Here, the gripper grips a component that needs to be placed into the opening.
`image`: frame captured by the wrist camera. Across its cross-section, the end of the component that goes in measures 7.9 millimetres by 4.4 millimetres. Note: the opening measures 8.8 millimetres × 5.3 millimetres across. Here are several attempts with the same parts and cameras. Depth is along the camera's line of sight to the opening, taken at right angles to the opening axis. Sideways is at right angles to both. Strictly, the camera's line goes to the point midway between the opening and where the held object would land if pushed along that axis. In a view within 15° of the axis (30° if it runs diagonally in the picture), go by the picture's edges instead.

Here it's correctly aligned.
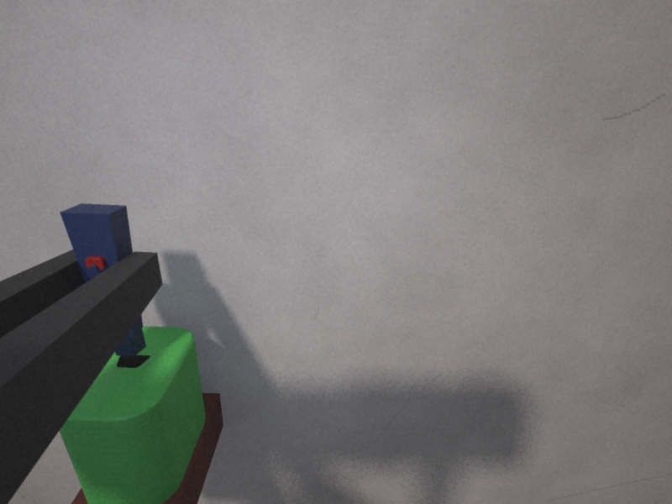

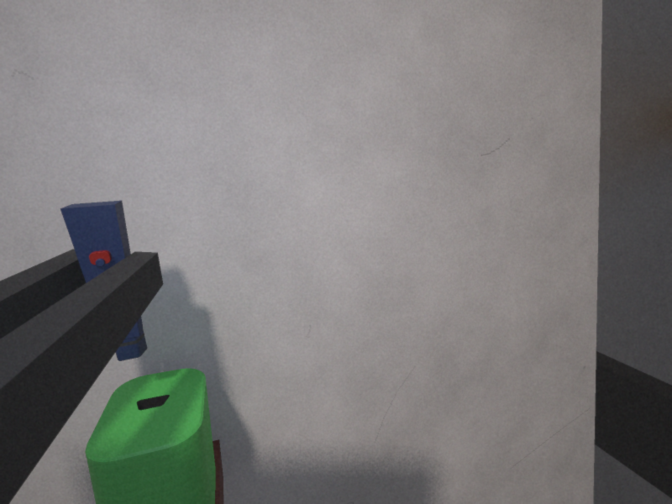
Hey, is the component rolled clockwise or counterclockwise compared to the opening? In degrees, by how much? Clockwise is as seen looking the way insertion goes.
Counterclockwise, 1 degree
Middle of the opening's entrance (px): (152,402)
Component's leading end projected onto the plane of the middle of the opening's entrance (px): (138,404)
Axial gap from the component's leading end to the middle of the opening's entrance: 16 mm

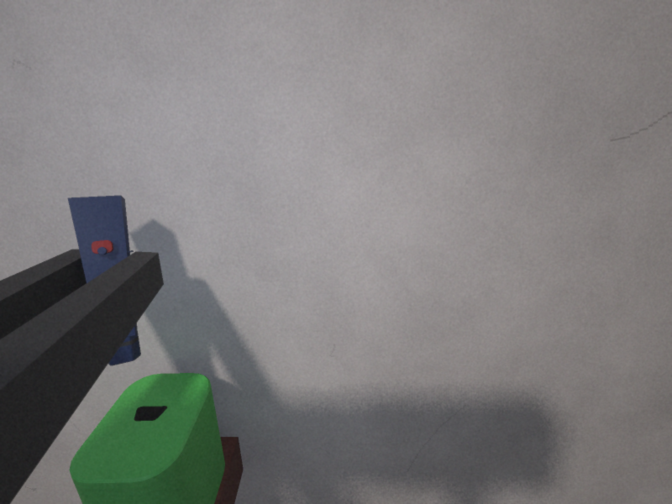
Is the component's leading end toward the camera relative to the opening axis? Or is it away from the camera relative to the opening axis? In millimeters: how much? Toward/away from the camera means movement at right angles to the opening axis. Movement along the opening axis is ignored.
Toward, 1 mm
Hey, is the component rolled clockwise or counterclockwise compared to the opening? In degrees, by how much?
Counterclockwise, 26 degrees
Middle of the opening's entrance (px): (149,413)
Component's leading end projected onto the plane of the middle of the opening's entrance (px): (140,418)
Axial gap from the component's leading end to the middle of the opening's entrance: 20 mm

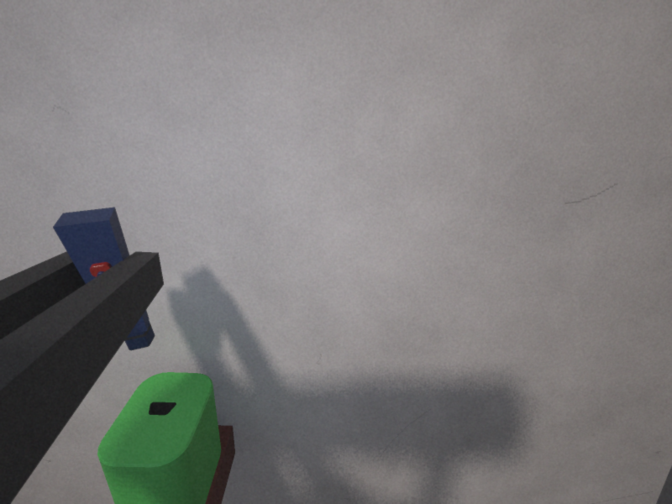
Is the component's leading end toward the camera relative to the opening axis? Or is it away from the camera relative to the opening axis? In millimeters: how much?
Toward, 1 mm
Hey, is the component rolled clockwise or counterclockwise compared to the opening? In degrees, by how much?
Counterclockwise, 19 degrees
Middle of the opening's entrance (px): (161,408)
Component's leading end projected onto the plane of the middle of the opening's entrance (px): (156,413)
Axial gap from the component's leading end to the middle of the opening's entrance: 29 mm

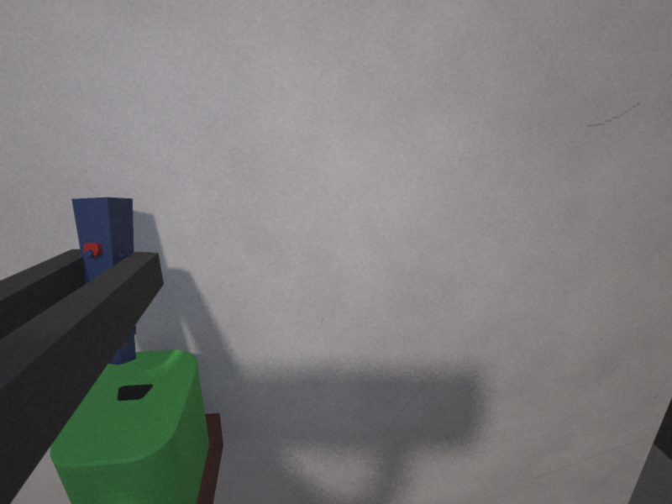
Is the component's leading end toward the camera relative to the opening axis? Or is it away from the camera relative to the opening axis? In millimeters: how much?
Away, 3 mm
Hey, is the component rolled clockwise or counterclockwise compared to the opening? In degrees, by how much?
Clockwise, 22 degrees
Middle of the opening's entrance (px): (133,392)
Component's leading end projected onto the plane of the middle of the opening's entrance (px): (125,386)
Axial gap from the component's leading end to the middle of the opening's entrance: 9 mm

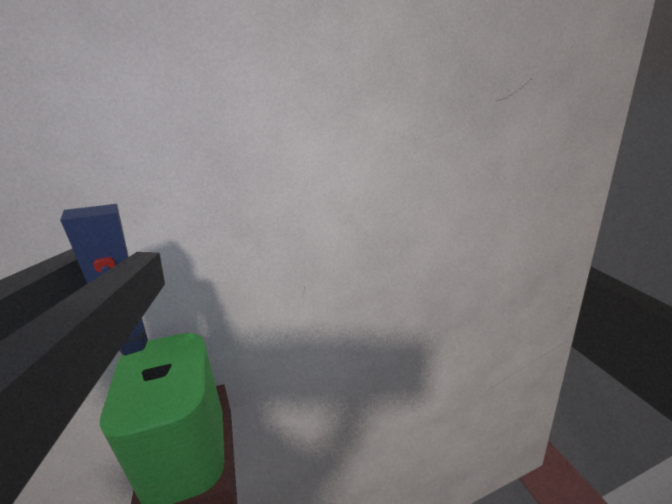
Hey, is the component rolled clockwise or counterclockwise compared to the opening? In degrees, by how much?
Counterclockwise, 12 degrees
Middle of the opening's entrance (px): (156,372)
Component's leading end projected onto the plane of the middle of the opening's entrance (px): (144,376)
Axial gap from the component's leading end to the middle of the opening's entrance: 12 mm

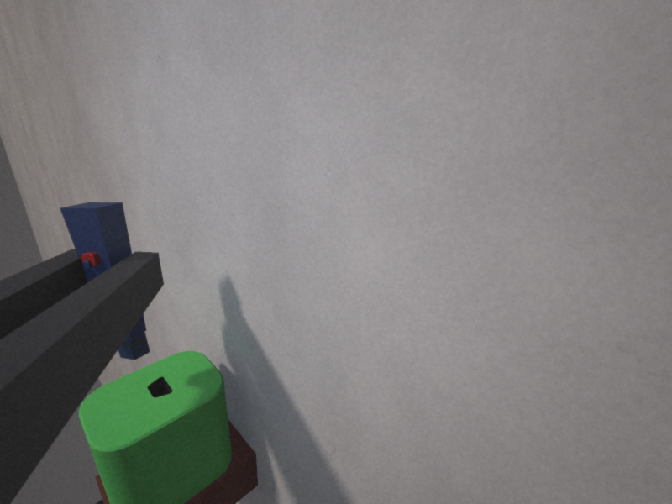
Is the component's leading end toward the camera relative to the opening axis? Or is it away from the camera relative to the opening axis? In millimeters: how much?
Toward, 1 mm
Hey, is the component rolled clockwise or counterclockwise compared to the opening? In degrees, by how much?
Counterclockwise, 29 degrees
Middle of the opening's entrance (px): (159,387)
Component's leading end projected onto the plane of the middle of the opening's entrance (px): (143,395)
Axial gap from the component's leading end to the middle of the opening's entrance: 16 mm

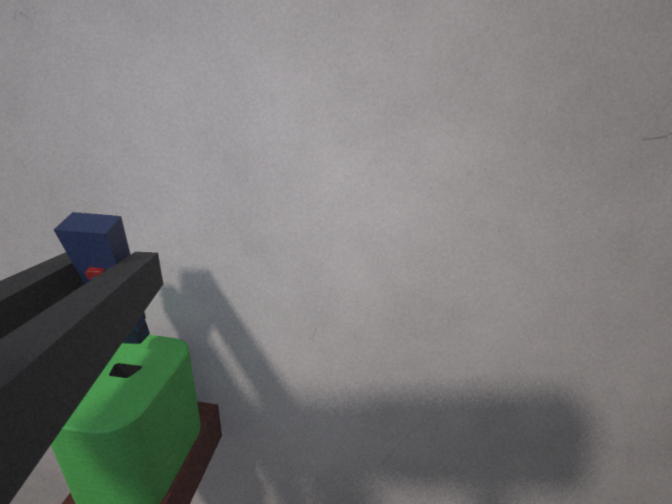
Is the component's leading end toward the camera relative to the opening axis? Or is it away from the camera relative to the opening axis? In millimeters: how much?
Away, 4 mm
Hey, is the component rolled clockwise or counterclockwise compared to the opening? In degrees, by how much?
Counterclockwise, 9 degrees
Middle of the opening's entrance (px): (124,370)
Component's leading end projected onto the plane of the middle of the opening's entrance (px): (138,356)
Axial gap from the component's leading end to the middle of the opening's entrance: 7 mm
